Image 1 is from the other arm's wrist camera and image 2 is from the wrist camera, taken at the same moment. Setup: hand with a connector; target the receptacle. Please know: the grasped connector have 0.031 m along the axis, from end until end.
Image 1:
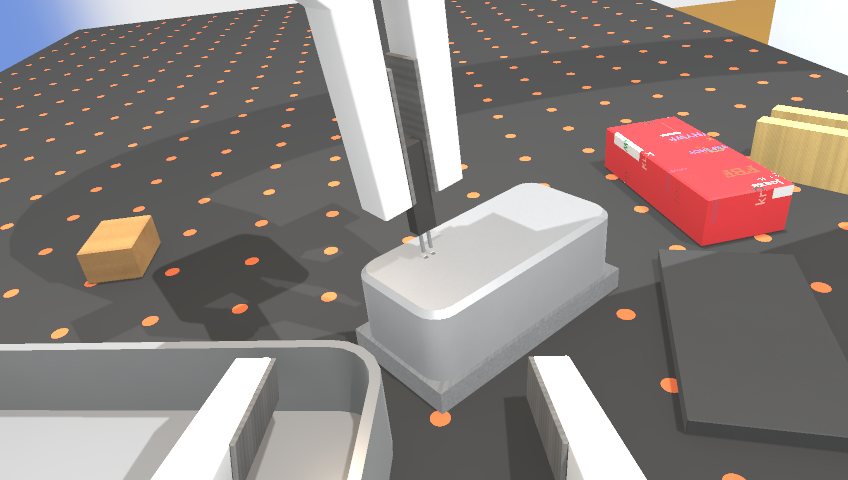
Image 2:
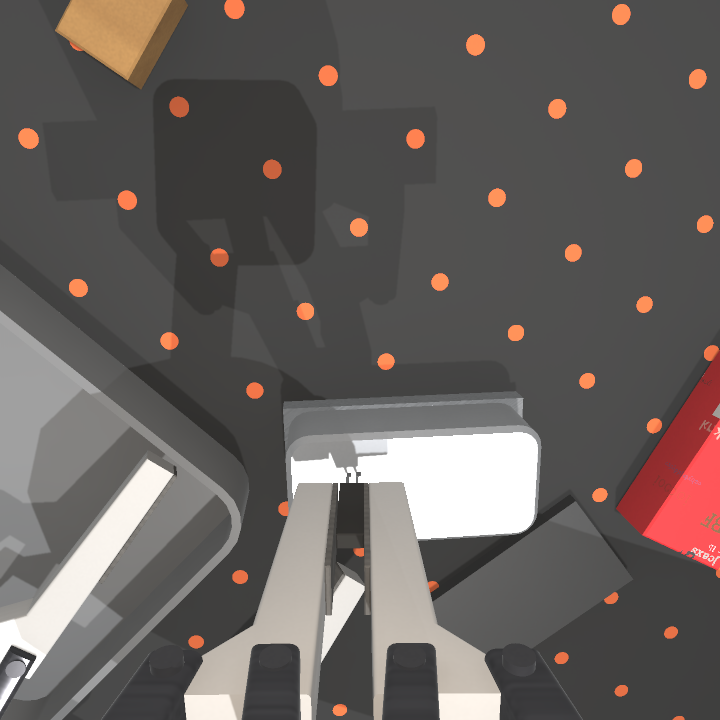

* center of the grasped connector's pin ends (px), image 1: (427, 249)
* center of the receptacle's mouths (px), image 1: (429, 254)
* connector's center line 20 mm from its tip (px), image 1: (415, 183)
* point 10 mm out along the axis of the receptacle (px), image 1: (426, 222)
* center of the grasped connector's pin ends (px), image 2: (352, 477)
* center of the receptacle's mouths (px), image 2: (353, 474)
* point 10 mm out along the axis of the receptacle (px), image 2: (356, 491)
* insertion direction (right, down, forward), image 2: [-0.08, -0.25, 0.96]
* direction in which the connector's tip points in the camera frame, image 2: [0.00, -0.25, 0.97]
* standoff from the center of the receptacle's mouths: 1.9 mm
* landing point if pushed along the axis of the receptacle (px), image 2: (351, 474)
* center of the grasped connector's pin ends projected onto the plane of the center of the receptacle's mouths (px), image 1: (427, 255)
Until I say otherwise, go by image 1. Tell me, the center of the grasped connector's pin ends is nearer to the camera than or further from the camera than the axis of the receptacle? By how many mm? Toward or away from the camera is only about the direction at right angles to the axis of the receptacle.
0.3 mm nearer
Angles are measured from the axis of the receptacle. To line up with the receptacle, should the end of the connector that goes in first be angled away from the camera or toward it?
toward
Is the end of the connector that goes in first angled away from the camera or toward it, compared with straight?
away
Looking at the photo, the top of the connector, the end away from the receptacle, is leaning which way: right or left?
left
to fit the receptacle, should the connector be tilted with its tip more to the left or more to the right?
left
